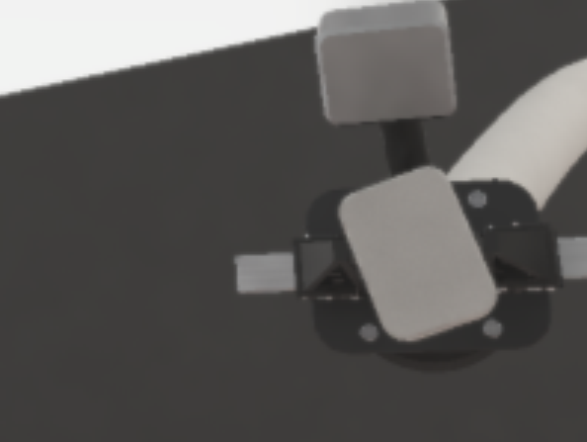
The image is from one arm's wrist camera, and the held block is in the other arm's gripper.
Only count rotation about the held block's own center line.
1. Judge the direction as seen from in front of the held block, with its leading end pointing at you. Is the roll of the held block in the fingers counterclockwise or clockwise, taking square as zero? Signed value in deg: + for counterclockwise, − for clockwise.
16.7
